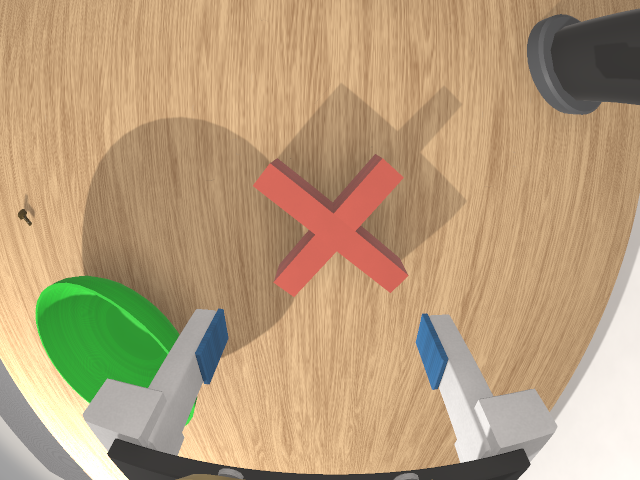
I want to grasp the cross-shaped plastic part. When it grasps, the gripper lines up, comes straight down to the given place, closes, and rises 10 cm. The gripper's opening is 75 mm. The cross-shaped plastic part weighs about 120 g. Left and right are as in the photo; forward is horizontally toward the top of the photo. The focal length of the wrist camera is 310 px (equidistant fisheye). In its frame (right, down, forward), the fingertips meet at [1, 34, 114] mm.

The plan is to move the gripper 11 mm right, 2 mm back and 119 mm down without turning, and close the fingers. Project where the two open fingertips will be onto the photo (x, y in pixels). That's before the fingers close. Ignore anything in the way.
[288, 228] and [390, 230]

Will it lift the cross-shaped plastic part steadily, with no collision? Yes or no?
Yes

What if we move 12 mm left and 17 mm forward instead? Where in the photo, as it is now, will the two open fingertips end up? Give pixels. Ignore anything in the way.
[191, 283] and [394, 290]

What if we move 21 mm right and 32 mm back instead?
[285, 383] and [449, 379]
